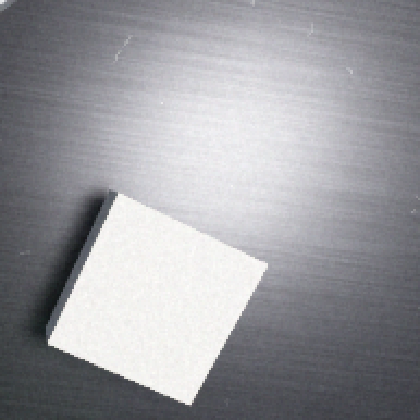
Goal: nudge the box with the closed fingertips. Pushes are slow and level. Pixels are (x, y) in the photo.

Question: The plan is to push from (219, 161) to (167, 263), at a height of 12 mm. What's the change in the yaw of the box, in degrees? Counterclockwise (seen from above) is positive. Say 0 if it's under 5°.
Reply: 0
